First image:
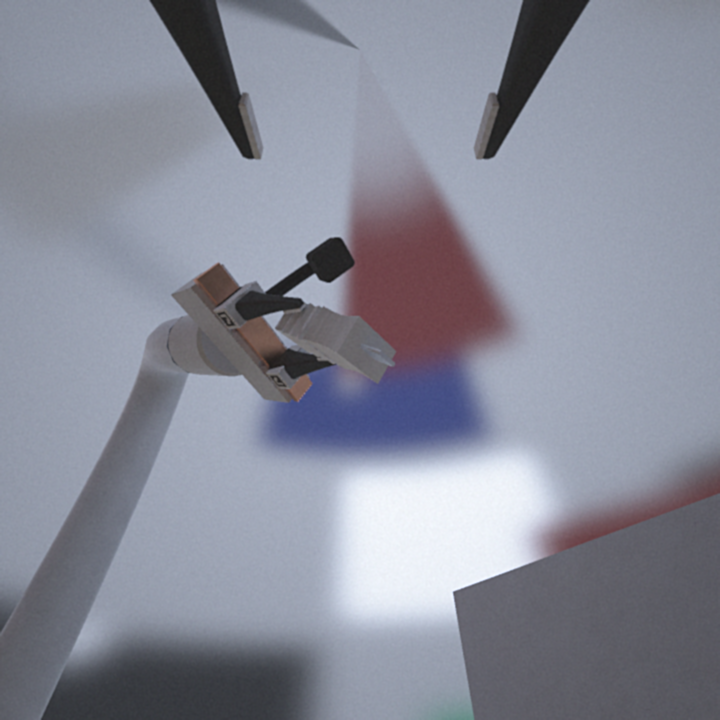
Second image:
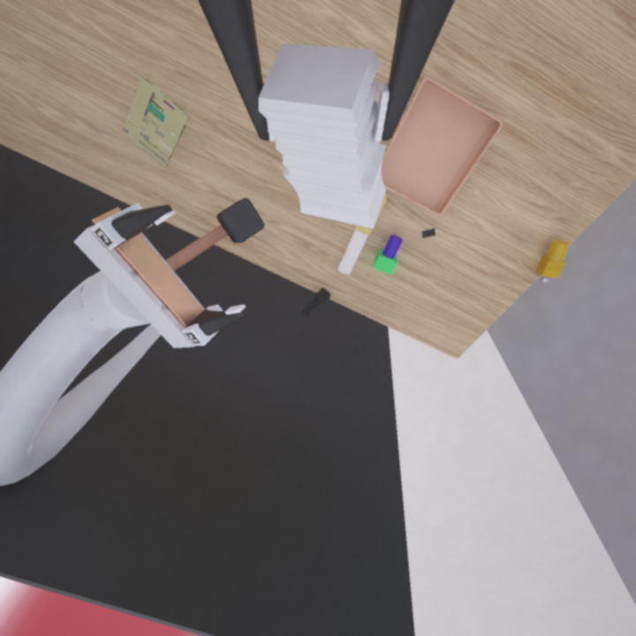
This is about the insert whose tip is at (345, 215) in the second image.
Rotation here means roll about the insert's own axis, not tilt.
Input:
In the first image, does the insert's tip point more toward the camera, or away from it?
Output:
toward

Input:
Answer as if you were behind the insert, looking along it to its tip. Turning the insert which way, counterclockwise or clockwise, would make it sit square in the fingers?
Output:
counterclockwise
